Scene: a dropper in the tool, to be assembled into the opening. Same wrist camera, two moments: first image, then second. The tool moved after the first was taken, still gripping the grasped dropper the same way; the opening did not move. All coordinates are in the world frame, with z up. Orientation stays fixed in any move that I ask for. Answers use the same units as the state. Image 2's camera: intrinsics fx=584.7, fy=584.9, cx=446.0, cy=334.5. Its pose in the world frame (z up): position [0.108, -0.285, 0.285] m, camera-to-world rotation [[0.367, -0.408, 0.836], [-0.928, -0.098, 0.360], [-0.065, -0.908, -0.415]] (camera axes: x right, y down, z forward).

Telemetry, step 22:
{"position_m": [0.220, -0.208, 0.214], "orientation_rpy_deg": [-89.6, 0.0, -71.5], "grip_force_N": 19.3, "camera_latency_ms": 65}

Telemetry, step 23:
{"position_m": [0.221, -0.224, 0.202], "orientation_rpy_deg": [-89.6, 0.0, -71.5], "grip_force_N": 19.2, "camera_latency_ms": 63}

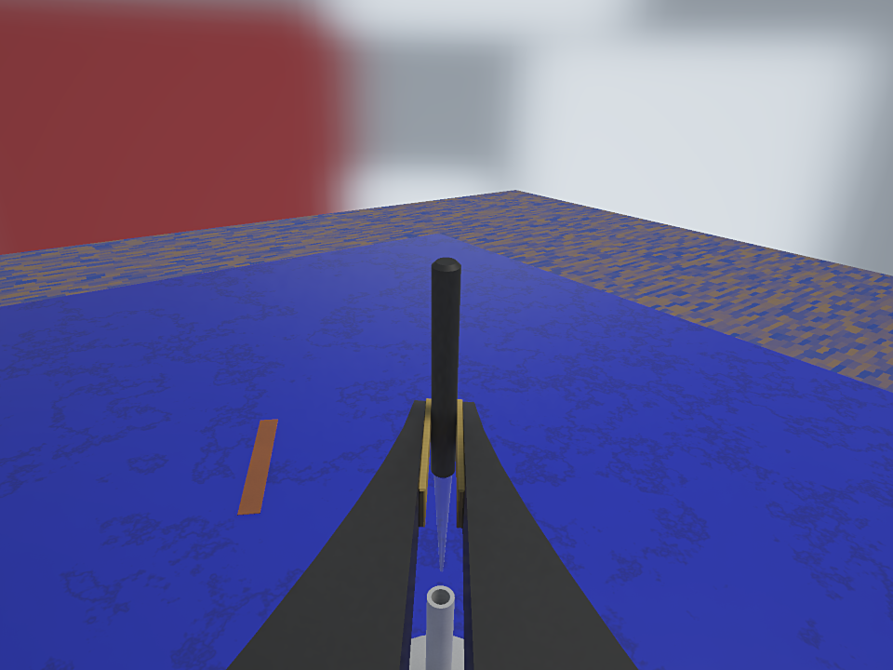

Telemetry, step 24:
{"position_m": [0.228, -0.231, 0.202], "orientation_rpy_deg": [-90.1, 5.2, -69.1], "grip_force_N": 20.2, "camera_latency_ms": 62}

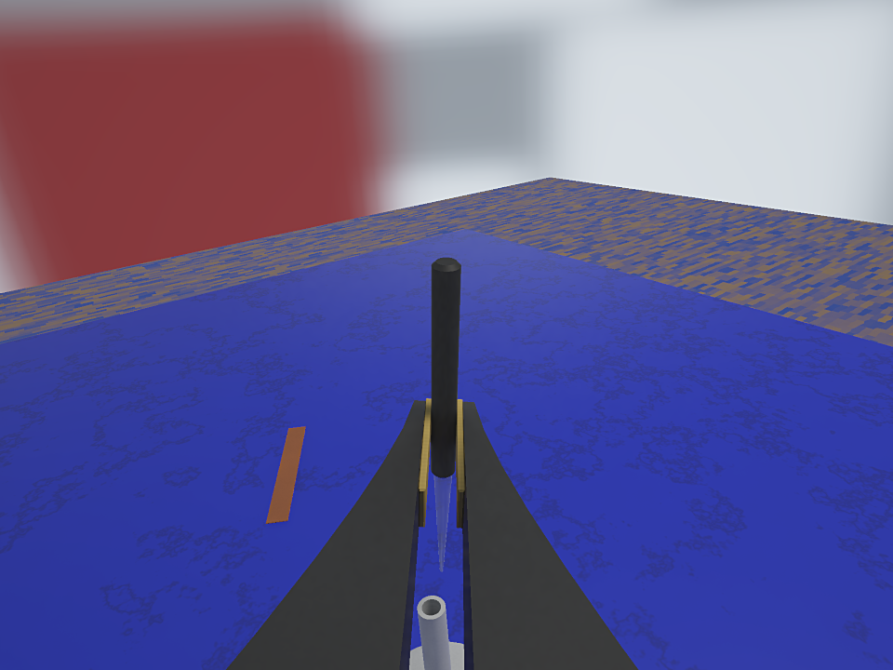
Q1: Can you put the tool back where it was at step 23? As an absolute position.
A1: [0.221, -0.224, 0.202]
